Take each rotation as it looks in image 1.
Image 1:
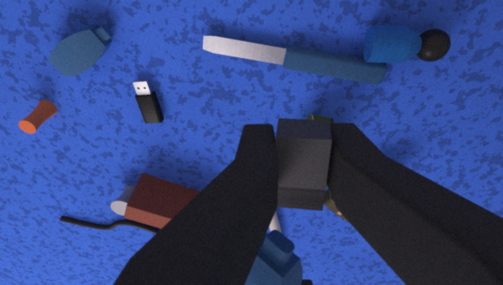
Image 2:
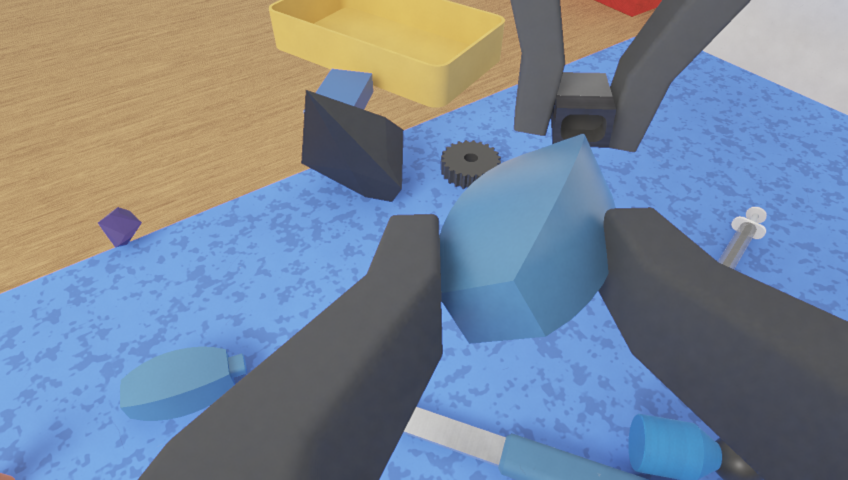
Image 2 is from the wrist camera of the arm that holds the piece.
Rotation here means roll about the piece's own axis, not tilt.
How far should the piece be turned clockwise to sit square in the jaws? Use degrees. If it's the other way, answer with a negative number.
-31
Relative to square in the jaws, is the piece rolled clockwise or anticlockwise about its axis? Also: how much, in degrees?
clockwise, 31 deg
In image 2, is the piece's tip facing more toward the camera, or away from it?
away
